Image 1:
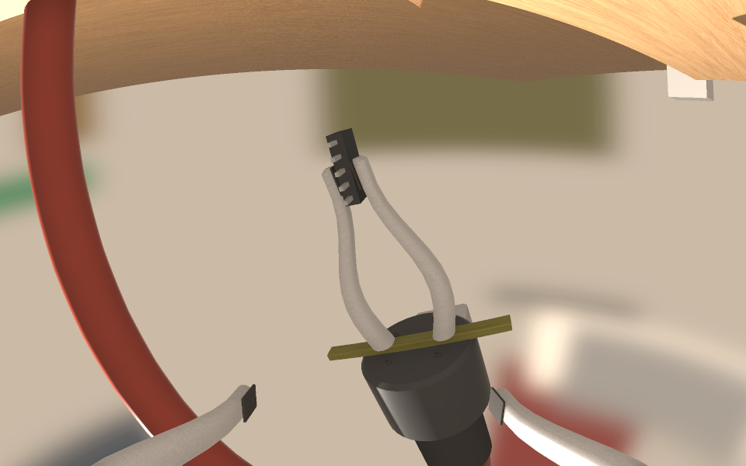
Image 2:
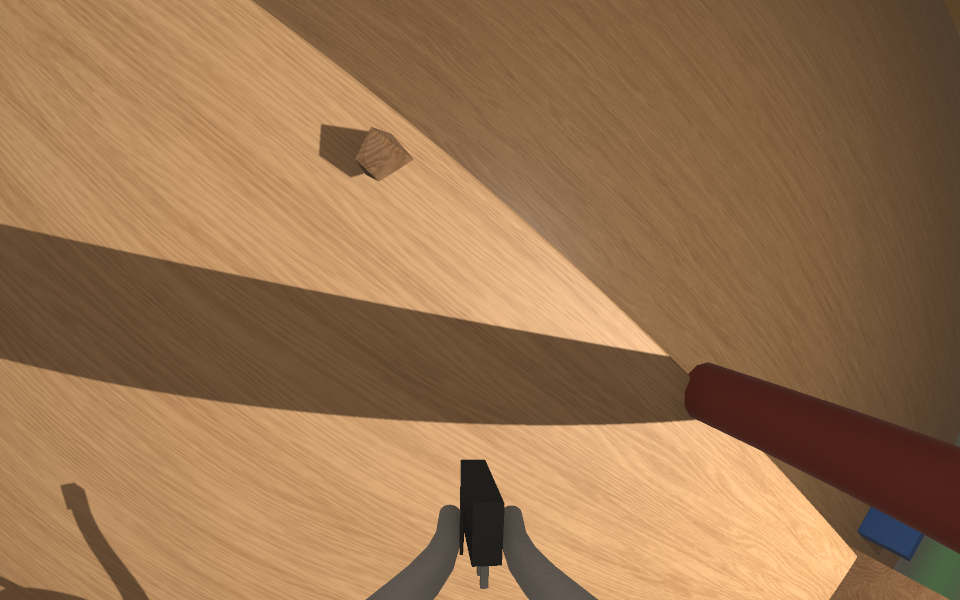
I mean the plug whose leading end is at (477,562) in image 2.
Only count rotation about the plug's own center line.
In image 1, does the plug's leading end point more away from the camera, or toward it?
toward

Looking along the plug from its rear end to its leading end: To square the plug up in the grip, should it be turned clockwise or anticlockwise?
clockwise

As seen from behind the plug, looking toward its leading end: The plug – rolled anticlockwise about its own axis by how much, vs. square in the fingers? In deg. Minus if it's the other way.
7

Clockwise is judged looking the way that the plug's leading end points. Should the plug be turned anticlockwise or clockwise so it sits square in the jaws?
clockwise
